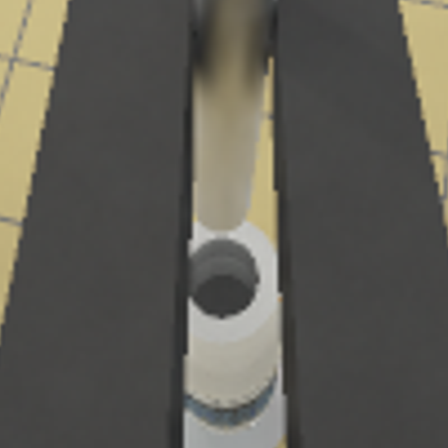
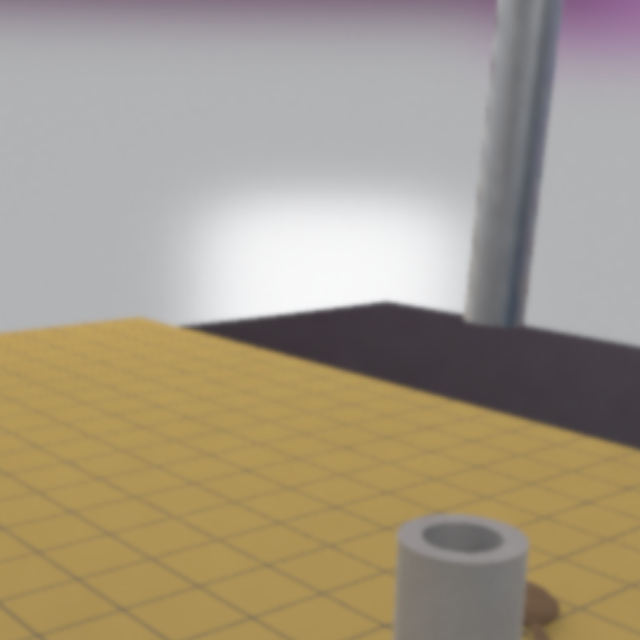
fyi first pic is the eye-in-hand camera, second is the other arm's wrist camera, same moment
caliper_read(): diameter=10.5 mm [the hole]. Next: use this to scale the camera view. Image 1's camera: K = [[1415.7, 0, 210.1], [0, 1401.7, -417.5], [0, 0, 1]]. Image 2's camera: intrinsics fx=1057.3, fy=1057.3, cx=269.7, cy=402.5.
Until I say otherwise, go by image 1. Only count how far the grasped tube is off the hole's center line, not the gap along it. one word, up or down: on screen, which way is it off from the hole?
up

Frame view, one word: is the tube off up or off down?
up

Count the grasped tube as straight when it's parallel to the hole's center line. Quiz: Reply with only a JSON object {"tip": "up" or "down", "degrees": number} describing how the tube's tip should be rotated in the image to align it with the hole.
{"tip": "up", "degrees": 3}

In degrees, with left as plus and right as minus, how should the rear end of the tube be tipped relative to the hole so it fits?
+2°

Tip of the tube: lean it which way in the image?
Right
